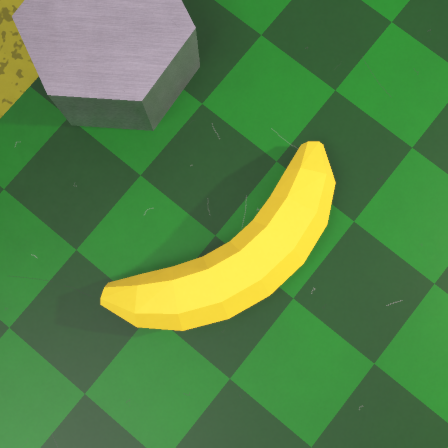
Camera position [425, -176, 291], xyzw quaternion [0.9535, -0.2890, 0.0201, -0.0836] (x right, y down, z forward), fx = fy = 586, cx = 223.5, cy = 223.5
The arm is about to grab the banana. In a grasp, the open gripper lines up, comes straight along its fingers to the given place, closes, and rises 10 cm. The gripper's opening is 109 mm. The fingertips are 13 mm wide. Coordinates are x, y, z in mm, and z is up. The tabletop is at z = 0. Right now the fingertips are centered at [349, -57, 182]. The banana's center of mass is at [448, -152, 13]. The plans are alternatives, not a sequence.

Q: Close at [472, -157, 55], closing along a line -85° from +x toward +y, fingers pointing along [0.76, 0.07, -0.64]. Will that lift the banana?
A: No.

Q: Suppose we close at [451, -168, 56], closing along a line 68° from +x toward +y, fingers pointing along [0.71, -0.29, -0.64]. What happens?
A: The fingers miss it, and close on air.

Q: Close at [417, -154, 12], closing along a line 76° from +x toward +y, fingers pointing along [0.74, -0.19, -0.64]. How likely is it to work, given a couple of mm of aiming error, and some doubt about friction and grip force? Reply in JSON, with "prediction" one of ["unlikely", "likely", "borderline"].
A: {"prediction": "likely"}

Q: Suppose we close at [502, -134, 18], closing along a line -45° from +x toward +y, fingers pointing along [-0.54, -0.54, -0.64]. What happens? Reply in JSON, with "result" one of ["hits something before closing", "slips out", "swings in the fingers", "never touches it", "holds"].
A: {"result": "hits something before closing"}
